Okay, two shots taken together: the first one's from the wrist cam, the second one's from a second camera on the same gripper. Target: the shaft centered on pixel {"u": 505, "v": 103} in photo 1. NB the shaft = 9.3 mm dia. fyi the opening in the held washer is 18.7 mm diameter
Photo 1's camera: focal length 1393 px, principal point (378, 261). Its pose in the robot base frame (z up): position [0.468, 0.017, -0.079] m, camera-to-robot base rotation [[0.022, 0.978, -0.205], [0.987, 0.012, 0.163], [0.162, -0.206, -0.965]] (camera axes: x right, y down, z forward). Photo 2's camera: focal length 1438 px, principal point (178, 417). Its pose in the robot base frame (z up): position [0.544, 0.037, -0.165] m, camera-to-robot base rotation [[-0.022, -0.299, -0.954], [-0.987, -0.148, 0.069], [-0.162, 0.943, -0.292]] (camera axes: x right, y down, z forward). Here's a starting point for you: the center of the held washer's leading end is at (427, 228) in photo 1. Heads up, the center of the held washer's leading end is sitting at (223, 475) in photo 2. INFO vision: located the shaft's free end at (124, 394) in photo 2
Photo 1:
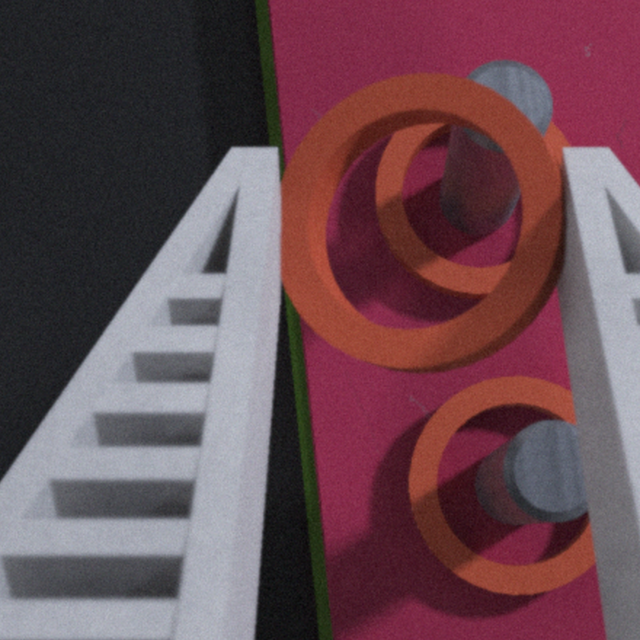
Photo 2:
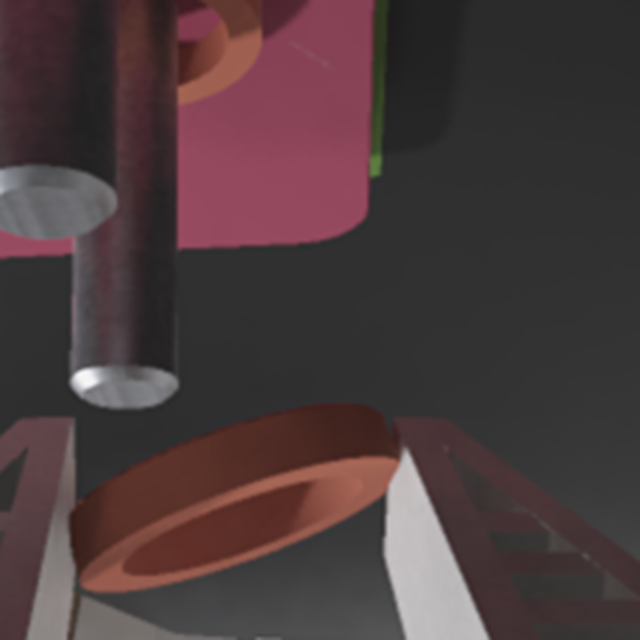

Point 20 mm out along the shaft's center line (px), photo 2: (121, 625)

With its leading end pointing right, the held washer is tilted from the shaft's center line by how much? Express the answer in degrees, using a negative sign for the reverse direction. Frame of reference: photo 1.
19
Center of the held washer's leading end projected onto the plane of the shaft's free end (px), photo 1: (423, 254)
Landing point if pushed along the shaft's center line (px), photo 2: (221, 330)

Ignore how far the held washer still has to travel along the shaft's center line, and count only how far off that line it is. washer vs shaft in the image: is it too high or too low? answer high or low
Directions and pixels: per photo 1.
low
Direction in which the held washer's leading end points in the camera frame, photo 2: [-0.32, -0.90, 0.29]

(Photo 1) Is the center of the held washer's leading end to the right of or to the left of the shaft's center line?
Left

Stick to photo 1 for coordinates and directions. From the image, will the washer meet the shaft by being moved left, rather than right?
No

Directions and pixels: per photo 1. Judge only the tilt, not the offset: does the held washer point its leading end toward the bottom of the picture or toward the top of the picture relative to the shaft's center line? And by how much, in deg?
0°
